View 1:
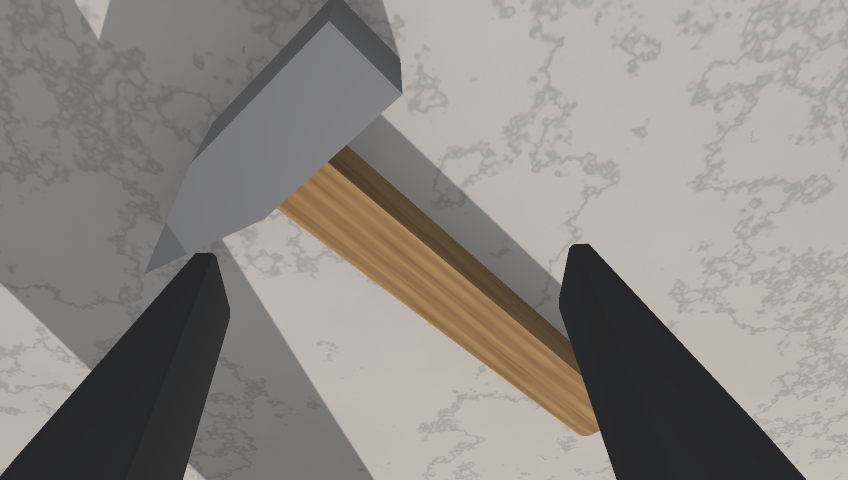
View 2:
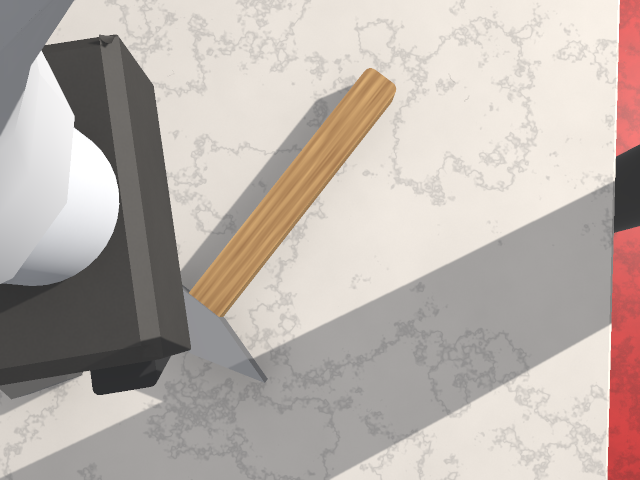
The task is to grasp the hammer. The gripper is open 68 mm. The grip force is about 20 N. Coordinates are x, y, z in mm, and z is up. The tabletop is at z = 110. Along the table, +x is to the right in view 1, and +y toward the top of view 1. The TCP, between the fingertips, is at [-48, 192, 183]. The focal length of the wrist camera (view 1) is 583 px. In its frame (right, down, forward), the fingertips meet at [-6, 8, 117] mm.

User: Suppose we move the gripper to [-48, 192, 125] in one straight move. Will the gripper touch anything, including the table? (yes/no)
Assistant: yes

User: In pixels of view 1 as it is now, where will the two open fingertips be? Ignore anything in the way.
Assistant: [269, 144] and [513, 140]

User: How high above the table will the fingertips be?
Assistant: 15 mm

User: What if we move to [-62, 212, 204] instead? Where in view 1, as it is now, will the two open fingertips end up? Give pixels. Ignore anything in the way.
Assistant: [62, 276] and [521, 264]

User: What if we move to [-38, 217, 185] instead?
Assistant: [250, 178] and [645, 171]

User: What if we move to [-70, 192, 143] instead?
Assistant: [168, 181] and [440, 177]
